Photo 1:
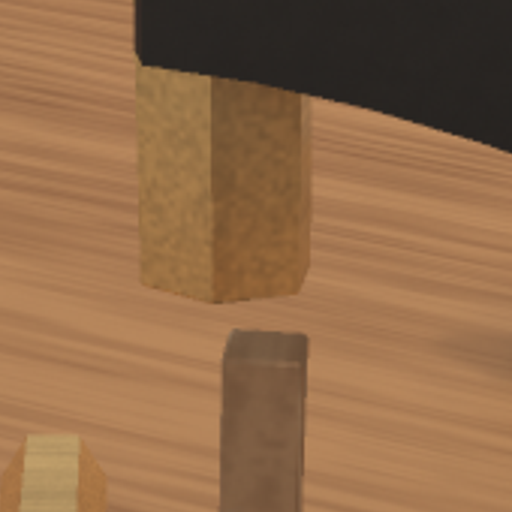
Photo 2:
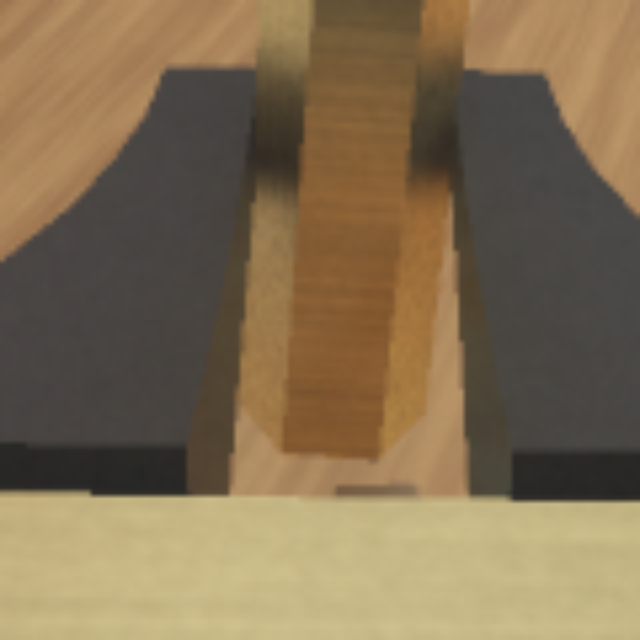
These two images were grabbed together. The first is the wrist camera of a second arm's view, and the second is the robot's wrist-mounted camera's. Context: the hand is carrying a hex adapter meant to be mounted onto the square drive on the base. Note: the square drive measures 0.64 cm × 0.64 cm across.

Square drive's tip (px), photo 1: [265, 344]
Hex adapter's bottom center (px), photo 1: [227, 277]
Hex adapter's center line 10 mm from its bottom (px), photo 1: [226, 145]
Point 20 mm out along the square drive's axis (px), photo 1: [272, 92]
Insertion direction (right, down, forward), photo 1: [-0.07, 0.86, 0.51]
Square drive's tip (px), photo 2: [378, 508]
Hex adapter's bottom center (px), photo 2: [331, 411]
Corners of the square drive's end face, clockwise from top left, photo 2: [333, 481], [418, 480], [424, 536], [336, 537]
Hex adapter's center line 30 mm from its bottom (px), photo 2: [362, 31]
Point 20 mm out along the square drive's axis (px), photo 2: [382, 275]
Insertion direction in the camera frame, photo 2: [-0.01, 0.89, 0.46]
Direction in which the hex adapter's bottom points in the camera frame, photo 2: [-0.08, 0.90, 0.43]
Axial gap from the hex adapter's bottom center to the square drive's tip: 6.7 mm
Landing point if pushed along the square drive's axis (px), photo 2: [331, 484]
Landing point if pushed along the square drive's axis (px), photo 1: [225, 359]
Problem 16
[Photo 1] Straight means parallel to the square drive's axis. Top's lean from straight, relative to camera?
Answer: 4° away from the camera.
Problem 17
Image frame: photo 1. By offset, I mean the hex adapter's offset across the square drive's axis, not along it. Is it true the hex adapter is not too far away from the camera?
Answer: Yes
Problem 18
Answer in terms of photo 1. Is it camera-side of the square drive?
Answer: Yes.
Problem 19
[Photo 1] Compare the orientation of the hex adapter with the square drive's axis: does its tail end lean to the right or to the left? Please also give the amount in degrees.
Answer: Left, 1°
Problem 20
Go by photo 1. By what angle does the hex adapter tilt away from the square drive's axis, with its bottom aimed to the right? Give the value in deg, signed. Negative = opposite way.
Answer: +1
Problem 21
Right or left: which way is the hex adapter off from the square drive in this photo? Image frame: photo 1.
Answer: It's off to the left.
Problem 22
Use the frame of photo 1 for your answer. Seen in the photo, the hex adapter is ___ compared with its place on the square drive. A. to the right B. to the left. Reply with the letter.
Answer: B
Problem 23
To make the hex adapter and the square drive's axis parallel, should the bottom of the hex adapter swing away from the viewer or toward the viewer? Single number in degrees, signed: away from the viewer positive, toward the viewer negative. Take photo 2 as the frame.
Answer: +2
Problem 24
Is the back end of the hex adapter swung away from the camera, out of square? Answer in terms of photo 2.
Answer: Yes
